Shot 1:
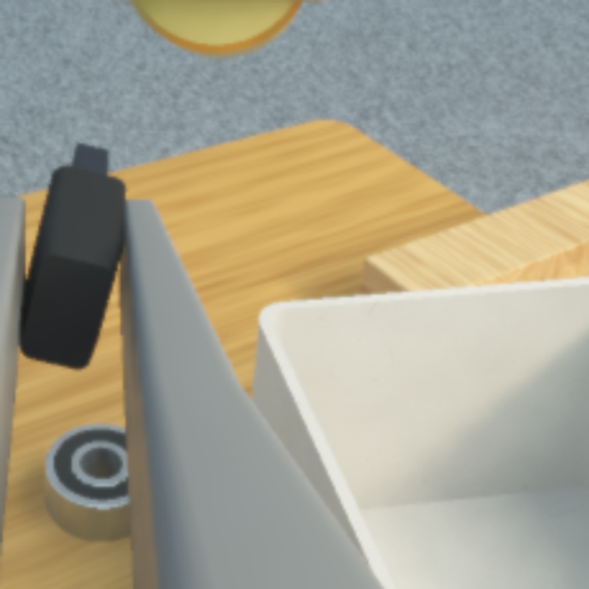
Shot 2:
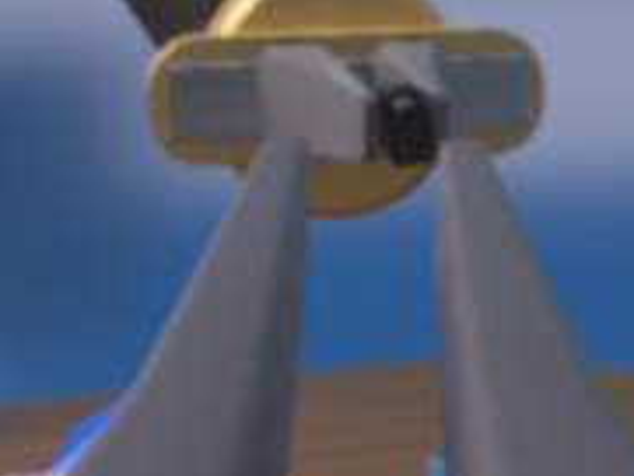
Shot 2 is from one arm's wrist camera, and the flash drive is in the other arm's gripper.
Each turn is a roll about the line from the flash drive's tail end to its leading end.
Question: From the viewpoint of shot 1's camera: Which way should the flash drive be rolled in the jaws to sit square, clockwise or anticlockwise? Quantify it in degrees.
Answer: 12 deg anticlockwise

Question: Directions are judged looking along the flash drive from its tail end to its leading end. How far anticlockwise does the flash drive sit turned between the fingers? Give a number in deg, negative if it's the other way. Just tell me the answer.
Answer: -12

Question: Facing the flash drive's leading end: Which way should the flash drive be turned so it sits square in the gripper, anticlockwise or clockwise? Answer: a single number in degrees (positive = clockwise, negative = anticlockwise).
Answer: 12

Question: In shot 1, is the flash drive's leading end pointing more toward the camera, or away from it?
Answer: away
